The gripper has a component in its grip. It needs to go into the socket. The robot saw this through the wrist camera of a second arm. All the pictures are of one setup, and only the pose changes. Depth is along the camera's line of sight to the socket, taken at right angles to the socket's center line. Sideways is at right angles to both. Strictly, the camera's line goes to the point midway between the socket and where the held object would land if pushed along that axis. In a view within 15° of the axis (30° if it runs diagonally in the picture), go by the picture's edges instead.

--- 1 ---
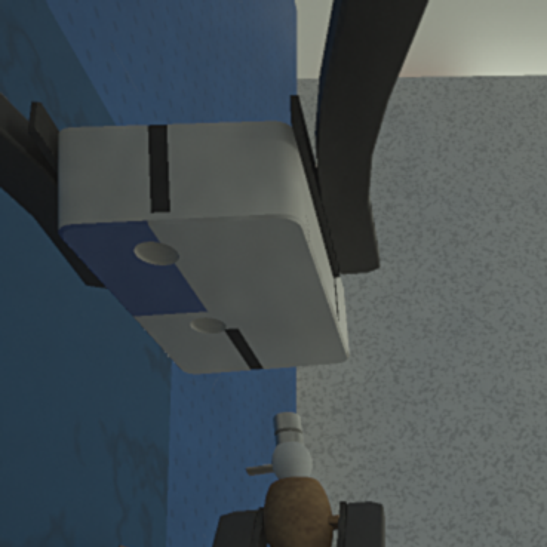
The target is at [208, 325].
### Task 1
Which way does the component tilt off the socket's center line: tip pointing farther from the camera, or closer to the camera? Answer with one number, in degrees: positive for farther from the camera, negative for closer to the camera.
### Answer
5
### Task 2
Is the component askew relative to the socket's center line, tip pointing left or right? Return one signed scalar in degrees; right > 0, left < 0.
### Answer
-2
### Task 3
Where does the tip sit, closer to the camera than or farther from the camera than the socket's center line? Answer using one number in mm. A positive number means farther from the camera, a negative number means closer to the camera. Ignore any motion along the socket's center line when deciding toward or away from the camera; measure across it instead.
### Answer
25.5
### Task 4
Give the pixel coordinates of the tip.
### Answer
[286, 417]
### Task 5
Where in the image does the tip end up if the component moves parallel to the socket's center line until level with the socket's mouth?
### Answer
[284, 384]

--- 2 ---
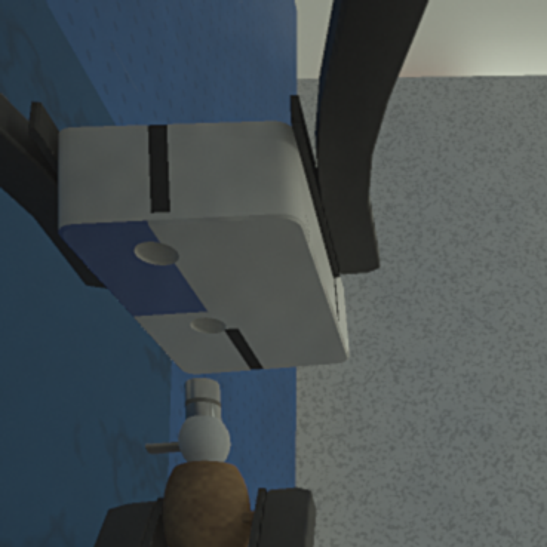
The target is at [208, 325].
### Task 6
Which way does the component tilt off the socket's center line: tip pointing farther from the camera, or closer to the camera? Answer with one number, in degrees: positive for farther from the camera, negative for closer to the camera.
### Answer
0
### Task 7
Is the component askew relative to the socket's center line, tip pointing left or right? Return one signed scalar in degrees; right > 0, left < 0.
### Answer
0
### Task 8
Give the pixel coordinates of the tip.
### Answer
[201, 384]
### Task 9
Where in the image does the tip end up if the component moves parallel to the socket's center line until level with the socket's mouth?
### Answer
[199, 326]

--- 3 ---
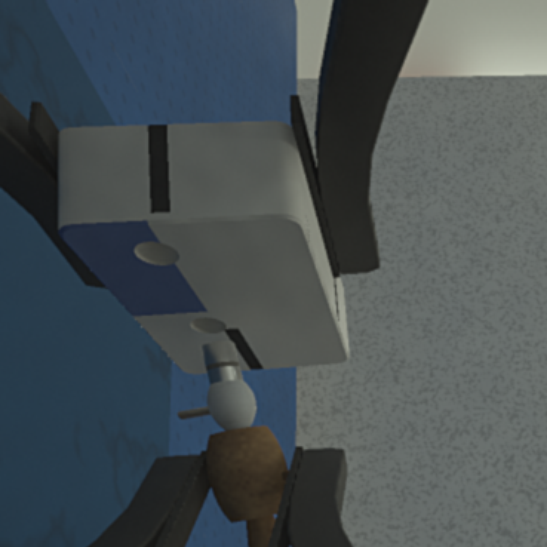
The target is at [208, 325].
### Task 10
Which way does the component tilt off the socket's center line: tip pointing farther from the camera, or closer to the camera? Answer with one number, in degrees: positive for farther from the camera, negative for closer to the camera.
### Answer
-15
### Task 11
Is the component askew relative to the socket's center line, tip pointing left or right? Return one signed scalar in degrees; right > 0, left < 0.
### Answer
-10
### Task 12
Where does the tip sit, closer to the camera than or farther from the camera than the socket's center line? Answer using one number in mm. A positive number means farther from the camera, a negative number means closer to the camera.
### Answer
0.6
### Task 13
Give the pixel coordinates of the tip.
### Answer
[217, 344]
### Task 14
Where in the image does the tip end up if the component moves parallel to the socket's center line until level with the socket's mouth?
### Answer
[216, 328]

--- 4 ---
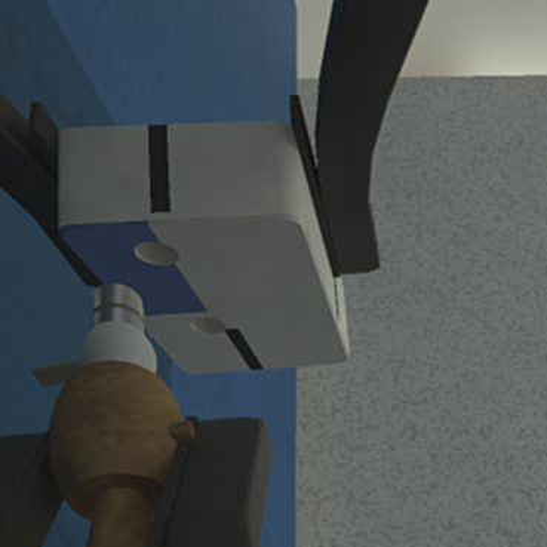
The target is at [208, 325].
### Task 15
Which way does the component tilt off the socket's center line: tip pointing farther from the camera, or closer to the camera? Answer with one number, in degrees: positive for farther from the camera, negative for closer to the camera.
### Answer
20
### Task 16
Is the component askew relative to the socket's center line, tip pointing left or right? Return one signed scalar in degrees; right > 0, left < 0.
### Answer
-1
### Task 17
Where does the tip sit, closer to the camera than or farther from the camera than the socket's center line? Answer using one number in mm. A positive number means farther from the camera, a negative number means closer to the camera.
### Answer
-31.0
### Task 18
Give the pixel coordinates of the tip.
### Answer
[117, 300]
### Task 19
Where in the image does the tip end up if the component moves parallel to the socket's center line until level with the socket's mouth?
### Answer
[115, 207]

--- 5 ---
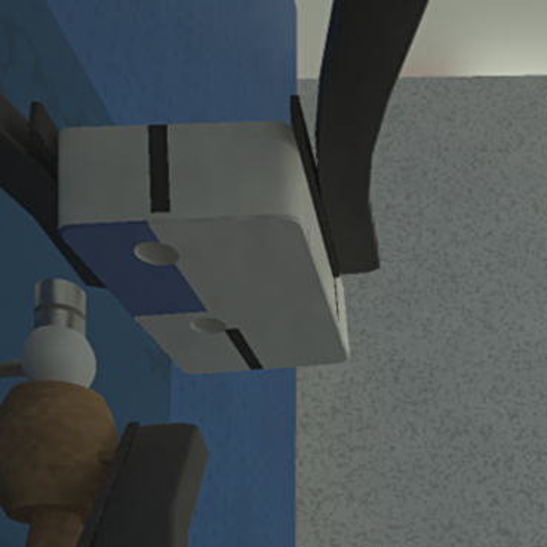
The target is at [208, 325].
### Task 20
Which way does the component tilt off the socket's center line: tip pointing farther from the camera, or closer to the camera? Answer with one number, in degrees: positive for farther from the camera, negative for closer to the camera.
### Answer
2
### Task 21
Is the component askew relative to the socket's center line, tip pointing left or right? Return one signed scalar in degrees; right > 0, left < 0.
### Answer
1
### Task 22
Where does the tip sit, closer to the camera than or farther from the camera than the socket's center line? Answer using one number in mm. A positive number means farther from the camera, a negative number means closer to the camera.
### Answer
-23.7
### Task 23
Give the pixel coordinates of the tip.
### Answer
[60, 290]
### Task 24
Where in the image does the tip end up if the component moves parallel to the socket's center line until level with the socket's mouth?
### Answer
[60, 228]

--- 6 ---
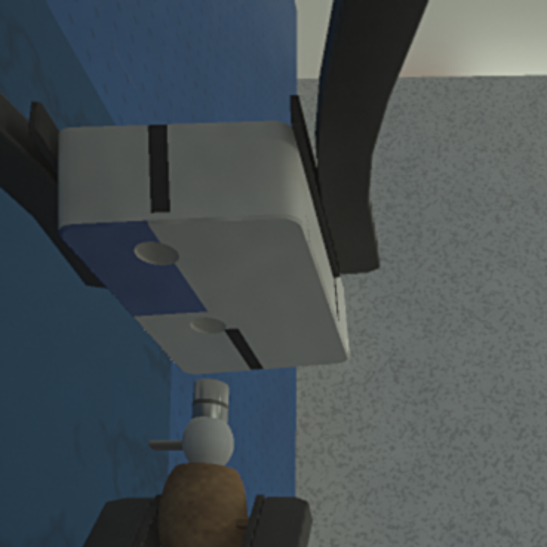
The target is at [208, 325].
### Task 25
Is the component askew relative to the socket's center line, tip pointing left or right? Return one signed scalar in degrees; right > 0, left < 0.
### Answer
5
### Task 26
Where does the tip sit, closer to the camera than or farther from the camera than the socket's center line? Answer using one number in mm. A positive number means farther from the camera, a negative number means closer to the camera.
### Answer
0.0
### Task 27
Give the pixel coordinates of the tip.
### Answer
[211, 384]
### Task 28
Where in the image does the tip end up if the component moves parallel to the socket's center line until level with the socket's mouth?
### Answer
[208, 325]

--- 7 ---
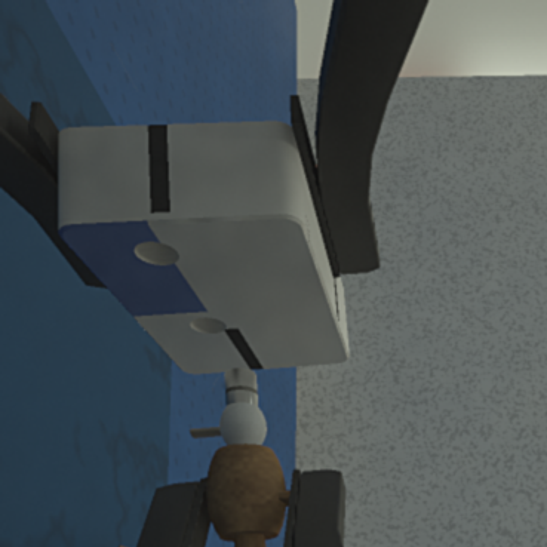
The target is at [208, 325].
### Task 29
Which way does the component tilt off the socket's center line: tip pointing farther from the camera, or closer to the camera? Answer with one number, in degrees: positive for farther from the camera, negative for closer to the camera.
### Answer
0
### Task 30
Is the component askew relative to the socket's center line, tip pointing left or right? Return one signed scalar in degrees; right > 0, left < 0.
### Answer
0
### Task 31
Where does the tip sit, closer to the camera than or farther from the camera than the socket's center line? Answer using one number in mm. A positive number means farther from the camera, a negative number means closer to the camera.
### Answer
7.9
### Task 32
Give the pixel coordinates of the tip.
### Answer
[240, 373]
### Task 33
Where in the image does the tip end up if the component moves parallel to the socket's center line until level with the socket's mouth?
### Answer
[238, 347]

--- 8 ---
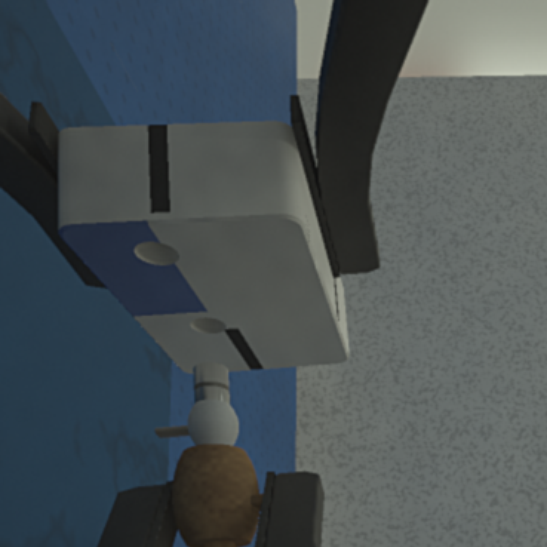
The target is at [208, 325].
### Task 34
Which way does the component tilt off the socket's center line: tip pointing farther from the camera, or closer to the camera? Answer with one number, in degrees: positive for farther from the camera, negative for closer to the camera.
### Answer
0
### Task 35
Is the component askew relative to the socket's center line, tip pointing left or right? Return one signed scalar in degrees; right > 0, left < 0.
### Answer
0
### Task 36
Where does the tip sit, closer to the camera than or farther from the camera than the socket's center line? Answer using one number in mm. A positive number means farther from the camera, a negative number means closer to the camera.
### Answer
0.0
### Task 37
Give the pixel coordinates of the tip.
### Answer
[210, 368]
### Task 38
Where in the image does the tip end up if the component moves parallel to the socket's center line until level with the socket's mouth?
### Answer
[208, 325]
